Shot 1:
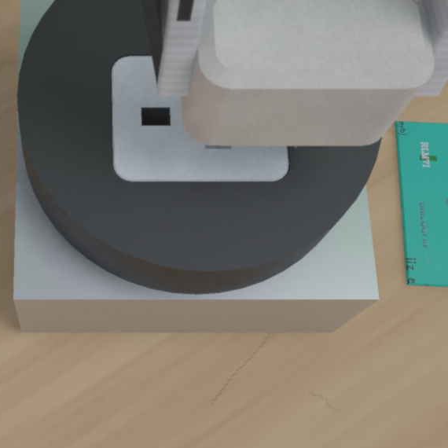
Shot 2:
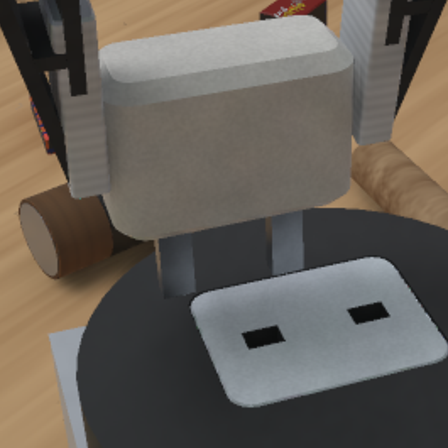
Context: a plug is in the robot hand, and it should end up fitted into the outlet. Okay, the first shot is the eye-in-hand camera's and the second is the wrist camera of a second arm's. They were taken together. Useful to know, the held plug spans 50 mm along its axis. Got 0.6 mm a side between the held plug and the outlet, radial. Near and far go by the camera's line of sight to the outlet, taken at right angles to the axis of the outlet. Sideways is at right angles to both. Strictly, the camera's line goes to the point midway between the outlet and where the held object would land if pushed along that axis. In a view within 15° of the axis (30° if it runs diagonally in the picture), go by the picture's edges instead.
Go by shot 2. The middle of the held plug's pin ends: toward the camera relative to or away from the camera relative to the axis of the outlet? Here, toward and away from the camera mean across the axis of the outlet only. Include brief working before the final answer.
Shot 2: leading end at (231, 279), outlet at (316, 324)
Shot 1: leading end at (261, 142), outlet at (198, 116)
Let g be the gap along the axis, d the offset away from shot 2's camera, and s the offset to the right in shot 2
s ≈ -16.4 mm
In shot 2 it looks 8.8 mm out along the axis: 0.77 g + 0.64 d + 0.03 s = 8.8
In shot 1 it looks -1.6 mm out along the axis: 0.46 g - 0.89 d - 0.02 s = -1.6
Solving: g = 7.2 mm, d = 5.9 mm
Answer: away
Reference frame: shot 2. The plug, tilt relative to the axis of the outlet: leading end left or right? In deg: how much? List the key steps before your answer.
Leading end at (231, 279)
50 mm back along its center line: (219, 47)
If it were straight, that would be at (219, 47)
The difference has a component of 0.0 px right
At about 5.87 px/mm, that's 0.0 / 5.87 = 0.0 mm
Its back end leans asin(0.0 / 50) = 0° that way
Answer: 0 deg
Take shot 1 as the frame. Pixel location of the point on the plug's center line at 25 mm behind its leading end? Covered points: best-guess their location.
(286, 94)
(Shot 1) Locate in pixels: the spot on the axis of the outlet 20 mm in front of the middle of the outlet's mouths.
(210, 78)
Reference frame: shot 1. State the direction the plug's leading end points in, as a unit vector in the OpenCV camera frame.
[0.00, 0.31, 0.95]
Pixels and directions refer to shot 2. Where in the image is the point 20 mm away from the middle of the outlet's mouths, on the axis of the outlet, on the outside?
(316, 242)
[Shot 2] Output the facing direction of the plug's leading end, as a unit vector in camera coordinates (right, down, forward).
[0.01, 0.81, 0.58]
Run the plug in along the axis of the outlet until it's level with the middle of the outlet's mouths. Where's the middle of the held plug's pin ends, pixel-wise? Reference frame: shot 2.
(233, 308)
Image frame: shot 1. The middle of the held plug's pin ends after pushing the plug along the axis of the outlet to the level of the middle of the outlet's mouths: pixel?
(255, 154)
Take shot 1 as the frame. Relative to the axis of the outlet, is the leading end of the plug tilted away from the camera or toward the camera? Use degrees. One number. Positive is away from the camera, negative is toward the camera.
0
